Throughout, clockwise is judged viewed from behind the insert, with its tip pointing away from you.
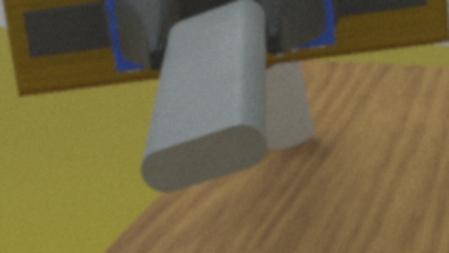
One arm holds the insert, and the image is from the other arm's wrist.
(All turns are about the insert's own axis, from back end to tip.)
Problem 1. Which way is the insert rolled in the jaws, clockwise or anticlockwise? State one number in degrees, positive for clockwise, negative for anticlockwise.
14
